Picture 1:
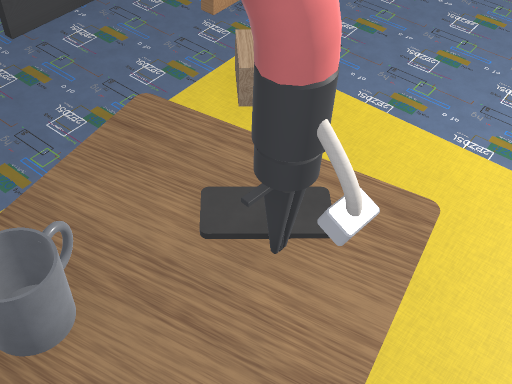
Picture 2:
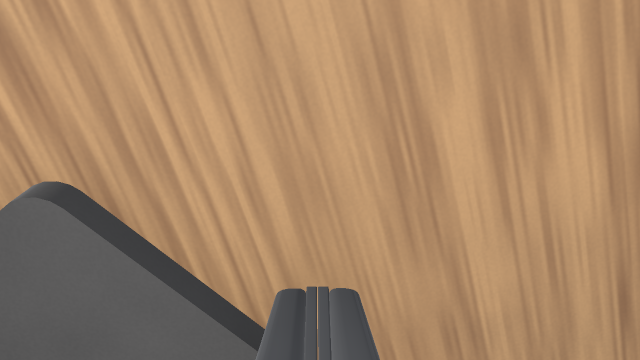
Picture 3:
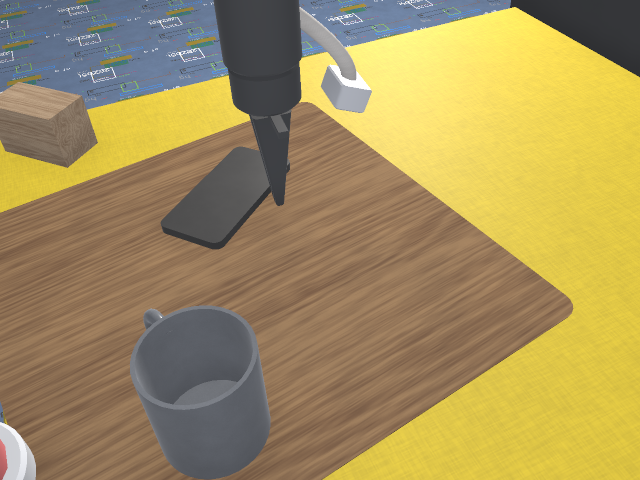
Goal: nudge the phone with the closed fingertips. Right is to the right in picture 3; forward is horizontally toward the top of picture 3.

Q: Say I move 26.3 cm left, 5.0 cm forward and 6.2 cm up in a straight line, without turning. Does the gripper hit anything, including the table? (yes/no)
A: yes
